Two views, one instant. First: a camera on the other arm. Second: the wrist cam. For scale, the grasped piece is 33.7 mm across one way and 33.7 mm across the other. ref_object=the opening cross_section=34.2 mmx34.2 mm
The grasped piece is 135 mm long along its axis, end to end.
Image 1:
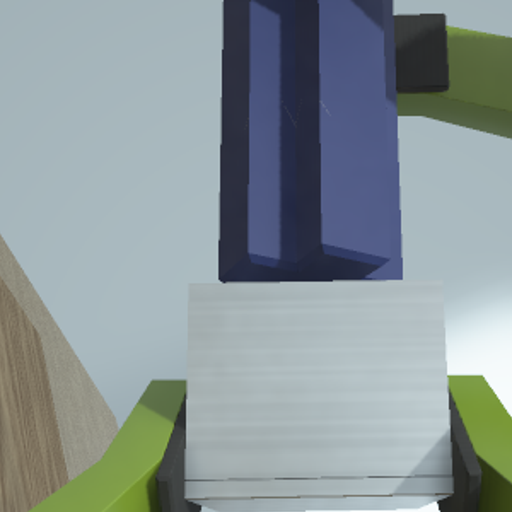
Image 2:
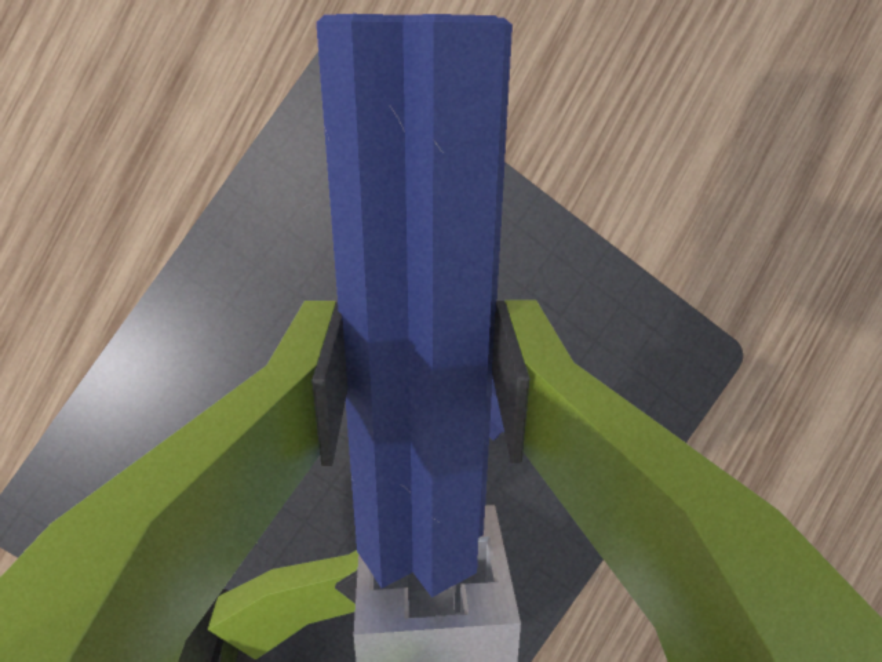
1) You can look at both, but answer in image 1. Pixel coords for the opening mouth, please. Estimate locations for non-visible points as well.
(316, 320)
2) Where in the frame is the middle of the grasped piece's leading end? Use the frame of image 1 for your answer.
(312, 288)
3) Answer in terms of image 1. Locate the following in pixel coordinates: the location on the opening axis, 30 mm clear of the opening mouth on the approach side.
(313, 182)
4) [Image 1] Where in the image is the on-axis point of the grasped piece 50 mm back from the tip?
(309, 63)
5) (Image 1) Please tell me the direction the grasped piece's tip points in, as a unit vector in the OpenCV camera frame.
[0.01, 0.98, -0.20]
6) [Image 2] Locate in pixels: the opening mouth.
(432, 562)
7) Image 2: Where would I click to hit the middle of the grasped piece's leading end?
(421, 546)
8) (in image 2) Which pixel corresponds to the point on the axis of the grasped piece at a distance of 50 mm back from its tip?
(420, 401)
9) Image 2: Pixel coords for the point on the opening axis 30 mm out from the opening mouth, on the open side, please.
(431, 482)
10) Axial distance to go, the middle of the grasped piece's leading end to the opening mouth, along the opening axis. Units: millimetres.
5.7 mm
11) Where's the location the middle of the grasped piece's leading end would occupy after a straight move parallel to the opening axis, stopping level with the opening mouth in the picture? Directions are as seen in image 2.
(421, 560)
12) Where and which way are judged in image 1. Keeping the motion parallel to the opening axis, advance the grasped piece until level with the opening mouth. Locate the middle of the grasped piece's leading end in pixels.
(312, 315)
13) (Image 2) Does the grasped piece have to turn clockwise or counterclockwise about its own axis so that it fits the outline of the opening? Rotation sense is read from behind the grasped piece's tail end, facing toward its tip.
Clockwise
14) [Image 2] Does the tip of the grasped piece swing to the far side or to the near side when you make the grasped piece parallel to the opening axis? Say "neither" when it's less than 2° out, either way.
neither
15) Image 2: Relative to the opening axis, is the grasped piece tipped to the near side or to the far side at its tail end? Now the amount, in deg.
0°
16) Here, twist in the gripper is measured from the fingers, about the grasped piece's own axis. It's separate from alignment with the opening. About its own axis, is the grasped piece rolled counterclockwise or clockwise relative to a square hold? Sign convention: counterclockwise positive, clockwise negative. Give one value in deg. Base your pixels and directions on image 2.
32
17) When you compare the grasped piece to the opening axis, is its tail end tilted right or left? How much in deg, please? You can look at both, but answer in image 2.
Right, 1°
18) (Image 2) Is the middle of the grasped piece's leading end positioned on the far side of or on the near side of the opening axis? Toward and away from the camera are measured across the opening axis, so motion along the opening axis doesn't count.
Far side
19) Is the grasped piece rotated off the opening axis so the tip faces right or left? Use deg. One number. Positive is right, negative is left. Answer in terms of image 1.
0
